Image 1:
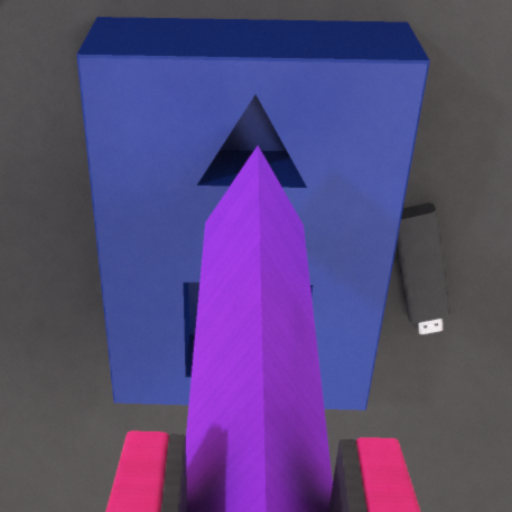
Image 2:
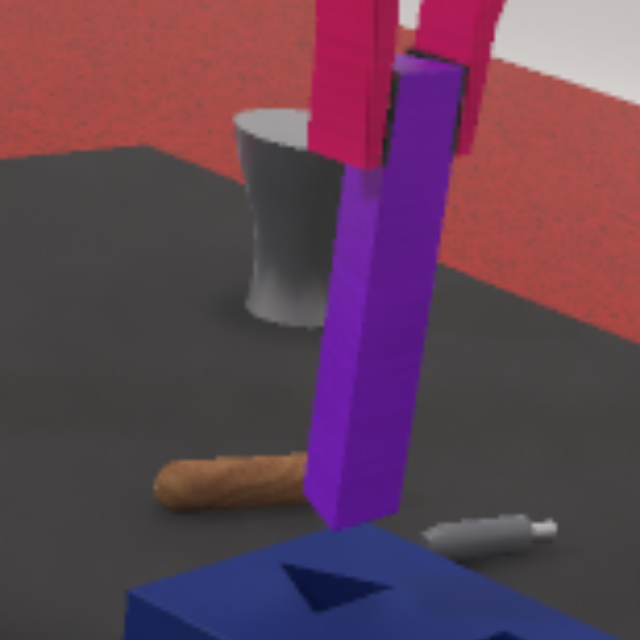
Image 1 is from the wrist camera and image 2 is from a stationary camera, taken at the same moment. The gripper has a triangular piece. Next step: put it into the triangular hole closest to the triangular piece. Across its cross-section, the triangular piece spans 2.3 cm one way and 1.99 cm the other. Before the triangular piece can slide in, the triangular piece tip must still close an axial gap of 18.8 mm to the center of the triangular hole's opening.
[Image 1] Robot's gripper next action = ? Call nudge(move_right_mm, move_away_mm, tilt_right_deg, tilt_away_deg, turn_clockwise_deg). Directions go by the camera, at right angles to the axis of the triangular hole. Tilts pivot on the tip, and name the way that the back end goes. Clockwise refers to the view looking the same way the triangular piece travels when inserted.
nudge(-0.4, -1.0, 0, 0, 0)
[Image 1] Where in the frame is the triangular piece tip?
(255, 197)
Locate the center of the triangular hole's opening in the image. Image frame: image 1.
(253, 157)
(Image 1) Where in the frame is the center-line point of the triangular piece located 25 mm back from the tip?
(256, 257)
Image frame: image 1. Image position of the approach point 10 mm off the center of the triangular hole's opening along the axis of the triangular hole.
(253, 176)
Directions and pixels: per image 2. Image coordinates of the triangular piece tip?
(344, 513)
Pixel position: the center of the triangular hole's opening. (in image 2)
(329, 587)
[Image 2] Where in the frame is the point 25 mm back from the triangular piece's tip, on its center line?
(359, 410)
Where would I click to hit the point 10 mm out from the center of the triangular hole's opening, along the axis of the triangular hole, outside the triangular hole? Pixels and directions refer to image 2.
(335, 547)
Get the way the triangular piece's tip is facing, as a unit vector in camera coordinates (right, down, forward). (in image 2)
[-0.14, 0.86, 0.49]
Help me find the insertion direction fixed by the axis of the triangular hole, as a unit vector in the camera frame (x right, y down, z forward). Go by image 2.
[-0.15, 0.86, 0.49]
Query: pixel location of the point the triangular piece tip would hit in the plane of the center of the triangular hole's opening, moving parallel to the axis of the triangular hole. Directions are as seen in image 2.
(333, 588)
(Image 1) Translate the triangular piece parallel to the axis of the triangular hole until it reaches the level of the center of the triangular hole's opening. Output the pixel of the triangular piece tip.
(254, 160)
